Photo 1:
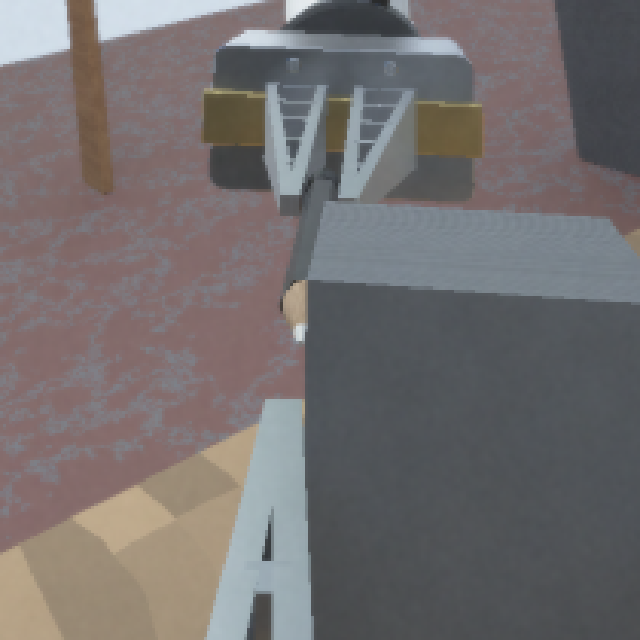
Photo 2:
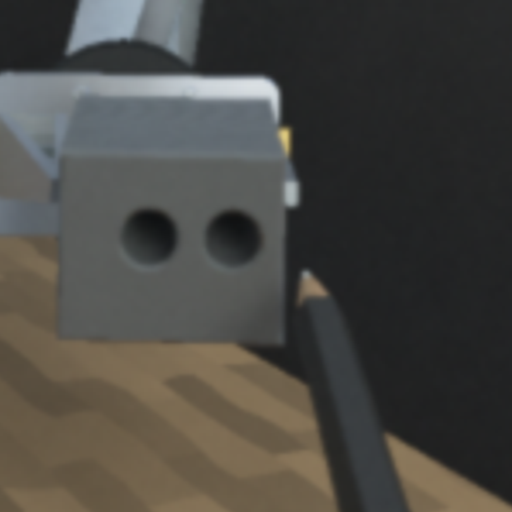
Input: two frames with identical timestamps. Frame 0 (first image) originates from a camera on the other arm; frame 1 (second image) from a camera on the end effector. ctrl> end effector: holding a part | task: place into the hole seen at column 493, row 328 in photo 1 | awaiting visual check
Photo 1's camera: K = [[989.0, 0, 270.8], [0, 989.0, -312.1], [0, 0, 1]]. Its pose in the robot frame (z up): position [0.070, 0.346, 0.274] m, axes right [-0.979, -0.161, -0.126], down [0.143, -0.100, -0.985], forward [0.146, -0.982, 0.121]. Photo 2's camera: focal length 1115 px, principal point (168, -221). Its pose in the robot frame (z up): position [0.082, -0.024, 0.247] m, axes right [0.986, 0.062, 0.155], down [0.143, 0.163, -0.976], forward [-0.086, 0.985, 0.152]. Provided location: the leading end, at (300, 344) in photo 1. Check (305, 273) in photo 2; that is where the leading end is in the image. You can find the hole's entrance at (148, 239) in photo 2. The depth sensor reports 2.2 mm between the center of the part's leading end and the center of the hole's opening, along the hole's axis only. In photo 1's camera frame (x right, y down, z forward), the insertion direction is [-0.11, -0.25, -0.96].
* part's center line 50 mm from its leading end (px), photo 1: (314, 251)
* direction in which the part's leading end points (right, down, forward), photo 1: [-0.08, -0.27, -0.96]
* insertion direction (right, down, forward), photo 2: [0.02, 0.01, 1.00]
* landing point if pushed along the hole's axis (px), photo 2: (304, 268)
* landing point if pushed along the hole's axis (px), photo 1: (298, 349)
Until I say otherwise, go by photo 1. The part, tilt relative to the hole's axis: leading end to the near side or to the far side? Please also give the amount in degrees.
near side, 1 degree
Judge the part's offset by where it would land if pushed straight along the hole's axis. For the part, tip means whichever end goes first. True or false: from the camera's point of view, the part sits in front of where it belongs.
False
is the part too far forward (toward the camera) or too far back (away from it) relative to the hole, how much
too far back, 3.9 mm
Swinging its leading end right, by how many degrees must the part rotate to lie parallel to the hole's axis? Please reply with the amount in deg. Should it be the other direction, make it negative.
-2
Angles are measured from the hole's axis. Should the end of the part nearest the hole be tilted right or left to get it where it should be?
left
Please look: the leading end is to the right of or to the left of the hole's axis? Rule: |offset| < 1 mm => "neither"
left
